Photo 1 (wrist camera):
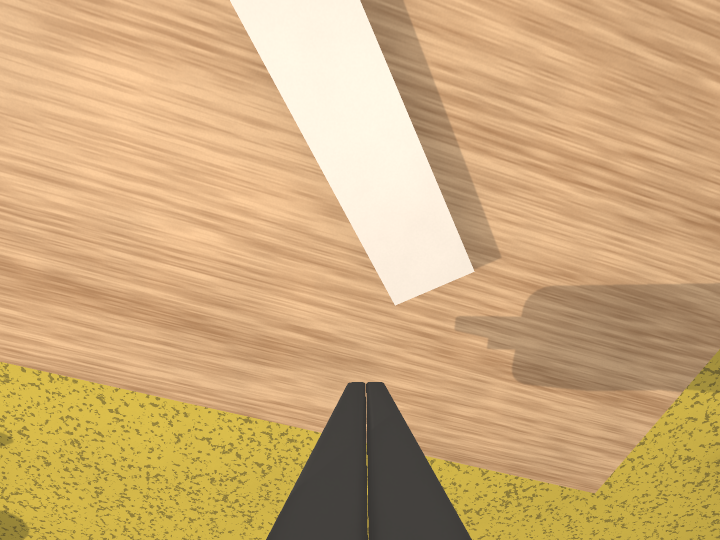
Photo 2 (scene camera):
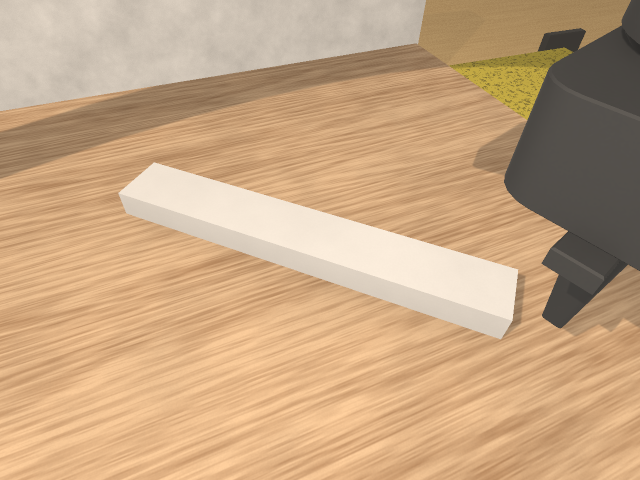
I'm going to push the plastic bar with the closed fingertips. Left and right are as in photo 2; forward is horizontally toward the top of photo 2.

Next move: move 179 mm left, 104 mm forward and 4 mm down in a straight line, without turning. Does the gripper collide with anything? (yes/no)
no
